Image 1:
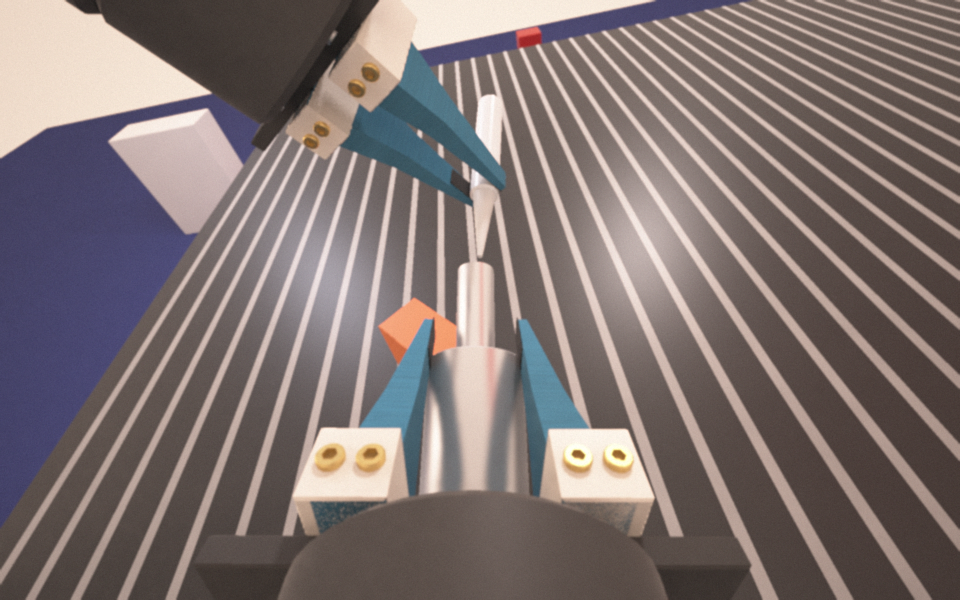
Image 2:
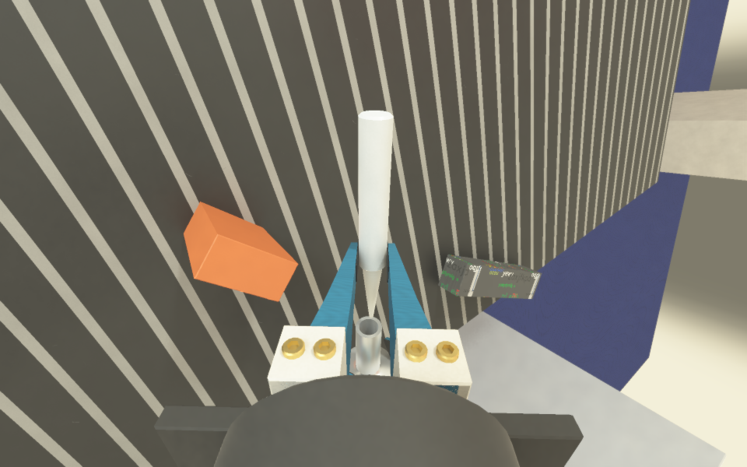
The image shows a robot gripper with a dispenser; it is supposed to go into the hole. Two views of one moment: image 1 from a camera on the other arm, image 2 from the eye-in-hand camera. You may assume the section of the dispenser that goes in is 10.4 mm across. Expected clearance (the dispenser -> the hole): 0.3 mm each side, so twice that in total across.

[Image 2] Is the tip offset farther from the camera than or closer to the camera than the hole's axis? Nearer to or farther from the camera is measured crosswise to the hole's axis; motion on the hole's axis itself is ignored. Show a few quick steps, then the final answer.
Image 2: tip at (371, 316), hole at (368, 326)
Image 1: tip at (479, 256), hole at (475, 271)
Let g be the gap along the axis, d the offset away from image 2's camera, and s the offset to the right in image 2
s ≈ 1.2 mm
In image 2 it looks 5.5 mm out along the axis: 0.61 g + 0.79 d = 5.5
In image 1 it looks 6.5 mm out along the axis: 0.85 g - 0.38 d + 0.37 s = 6.5
Solving: g = 7.6 mm, d = 1.1 mm
Final answer: farther

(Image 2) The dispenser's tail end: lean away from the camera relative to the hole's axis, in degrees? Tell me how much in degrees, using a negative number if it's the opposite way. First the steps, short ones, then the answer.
Tip at (371, 316)
50 mm back along its center line: (372, 239)
If it were straight, that would be at (373, 244)
The difference has a component of 5.3 px farther from the camera
At about 1.32 px/mm, that's 5.3 / 1.32 = 4.0 mm
Its tail end leans asin(4.0 / 50) = 5° that way, so its tip points closer to the camera
Final answer: 5
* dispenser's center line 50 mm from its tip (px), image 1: (485, 175)
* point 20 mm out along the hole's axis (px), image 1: (476, 233)
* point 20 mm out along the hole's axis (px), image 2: (369, 302)
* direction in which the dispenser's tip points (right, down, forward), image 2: [-0.02, 0.86, 0.52]
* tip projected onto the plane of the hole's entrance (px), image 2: (370, 325)
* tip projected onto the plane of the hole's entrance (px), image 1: (479, 271)
